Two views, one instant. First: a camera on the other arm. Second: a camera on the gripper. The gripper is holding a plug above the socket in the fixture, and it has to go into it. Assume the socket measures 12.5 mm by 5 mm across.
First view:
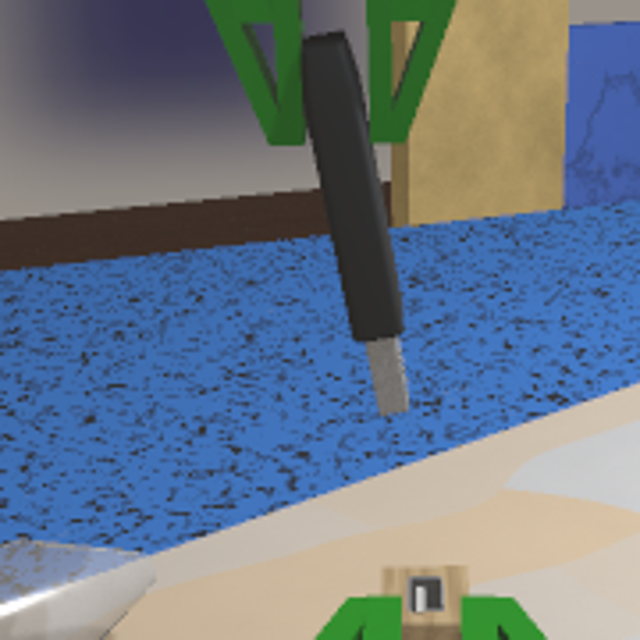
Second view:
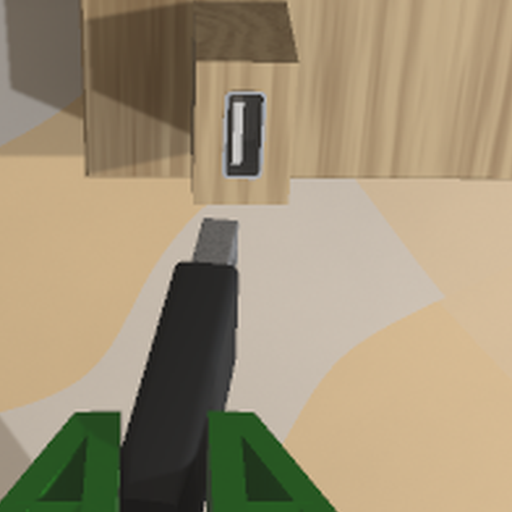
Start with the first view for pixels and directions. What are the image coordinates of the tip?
[394, 399]
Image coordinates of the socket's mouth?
[425, 594]
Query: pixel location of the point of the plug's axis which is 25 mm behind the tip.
[361, 237]
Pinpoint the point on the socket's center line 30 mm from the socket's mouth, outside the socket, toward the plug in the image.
[423, 418]
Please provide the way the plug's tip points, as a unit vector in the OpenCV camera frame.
[0.17, 0.83, 0.53]
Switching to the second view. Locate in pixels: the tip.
[219, 259]
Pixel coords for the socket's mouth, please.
[244, 136]
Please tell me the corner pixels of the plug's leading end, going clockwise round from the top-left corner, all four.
[203, 216], [238, 219], [235, 300], [201, 297]
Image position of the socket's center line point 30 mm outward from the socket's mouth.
[254, 237]
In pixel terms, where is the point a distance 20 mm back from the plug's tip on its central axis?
[196, 352]
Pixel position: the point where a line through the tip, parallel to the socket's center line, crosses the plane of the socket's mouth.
[212, 144]
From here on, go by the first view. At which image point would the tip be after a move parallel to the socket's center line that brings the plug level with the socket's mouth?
[397, 597]
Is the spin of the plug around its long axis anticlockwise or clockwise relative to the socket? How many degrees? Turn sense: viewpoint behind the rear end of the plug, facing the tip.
0°
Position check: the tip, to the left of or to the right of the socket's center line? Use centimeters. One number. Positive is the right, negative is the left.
-0.46
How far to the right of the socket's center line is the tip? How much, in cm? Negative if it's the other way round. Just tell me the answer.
-0.46
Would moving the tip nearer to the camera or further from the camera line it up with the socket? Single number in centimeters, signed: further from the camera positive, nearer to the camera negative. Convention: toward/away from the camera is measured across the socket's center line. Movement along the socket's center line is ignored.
+0.13
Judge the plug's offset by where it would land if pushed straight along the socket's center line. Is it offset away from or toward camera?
Toward
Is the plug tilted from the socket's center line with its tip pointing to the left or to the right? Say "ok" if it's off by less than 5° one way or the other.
Right
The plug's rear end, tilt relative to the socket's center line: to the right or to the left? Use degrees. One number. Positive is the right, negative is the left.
-10
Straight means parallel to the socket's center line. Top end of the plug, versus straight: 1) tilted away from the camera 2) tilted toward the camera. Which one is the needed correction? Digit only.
1
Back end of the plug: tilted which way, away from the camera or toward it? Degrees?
Toward the camera, 3°
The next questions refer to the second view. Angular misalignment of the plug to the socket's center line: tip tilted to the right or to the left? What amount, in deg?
10° right
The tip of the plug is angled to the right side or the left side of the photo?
It is angled to the right side.
